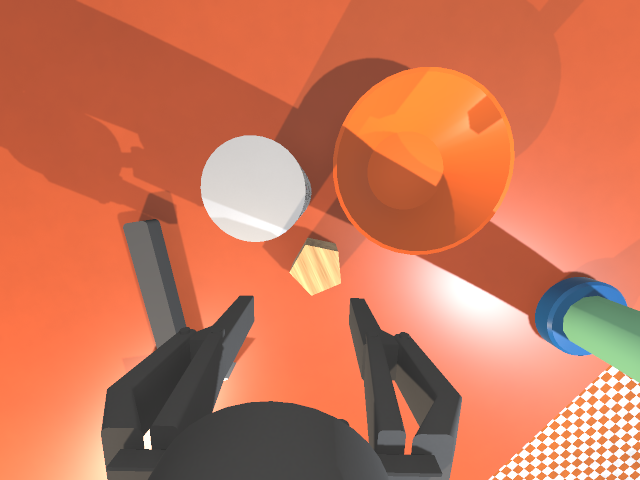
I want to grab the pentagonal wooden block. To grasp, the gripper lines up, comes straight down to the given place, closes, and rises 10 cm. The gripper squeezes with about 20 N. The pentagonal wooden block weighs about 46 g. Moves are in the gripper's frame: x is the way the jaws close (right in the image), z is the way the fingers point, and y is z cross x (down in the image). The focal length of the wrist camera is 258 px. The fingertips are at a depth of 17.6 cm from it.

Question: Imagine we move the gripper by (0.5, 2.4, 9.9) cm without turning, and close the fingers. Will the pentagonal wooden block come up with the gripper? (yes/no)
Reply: no

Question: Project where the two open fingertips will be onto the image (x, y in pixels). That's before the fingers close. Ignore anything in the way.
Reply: (282, 290) and (342, 291)

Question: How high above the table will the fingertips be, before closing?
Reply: 2.3 cm

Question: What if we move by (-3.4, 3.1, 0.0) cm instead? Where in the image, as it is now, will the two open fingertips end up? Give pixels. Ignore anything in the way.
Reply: (207, 349) and (299, 351)

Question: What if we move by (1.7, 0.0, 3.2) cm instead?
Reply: (285, 292) and (366, 294)
